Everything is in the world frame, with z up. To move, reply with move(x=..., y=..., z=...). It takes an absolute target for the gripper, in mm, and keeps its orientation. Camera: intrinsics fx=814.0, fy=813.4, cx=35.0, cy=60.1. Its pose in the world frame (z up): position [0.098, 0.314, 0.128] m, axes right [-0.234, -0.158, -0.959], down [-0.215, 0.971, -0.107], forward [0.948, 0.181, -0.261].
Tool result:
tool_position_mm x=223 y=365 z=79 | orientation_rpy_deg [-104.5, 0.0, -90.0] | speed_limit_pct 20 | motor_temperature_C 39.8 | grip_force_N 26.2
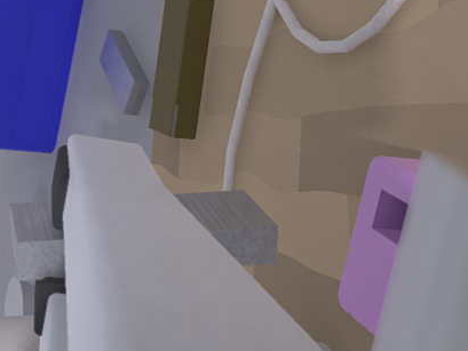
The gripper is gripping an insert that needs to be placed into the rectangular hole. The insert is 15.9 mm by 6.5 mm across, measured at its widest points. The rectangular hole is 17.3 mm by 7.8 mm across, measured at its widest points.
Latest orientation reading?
[-104.5, 0.0, -90.0]
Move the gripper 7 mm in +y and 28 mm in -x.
move(x=195, y=372, z=79)
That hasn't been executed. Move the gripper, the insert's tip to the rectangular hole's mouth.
move(x=221, y=363, z=51)
